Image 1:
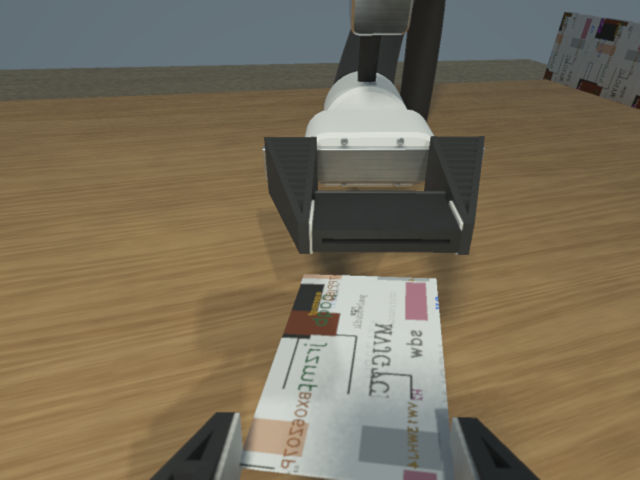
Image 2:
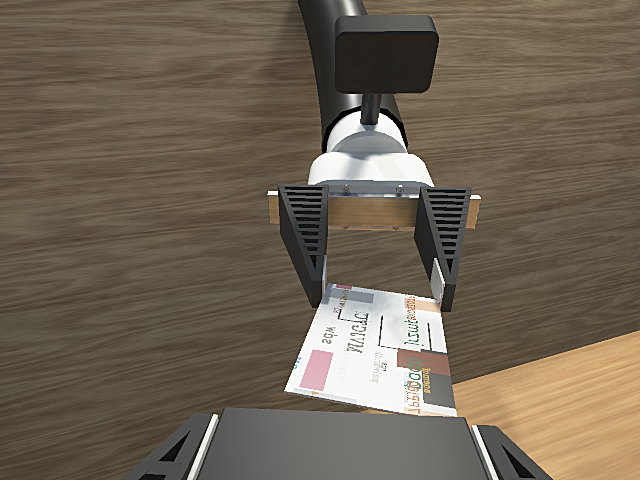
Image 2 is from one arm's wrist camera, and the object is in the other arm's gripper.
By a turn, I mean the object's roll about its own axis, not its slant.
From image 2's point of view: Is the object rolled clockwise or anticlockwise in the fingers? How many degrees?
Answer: clockwise, 4°

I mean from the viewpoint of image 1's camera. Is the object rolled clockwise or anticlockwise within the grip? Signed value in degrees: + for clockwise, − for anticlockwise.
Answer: -4

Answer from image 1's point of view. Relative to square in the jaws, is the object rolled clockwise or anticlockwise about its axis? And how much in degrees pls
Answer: anticlockwise, 4°

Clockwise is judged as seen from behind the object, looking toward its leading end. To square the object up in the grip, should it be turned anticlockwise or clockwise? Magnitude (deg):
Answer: clockwise, 4°
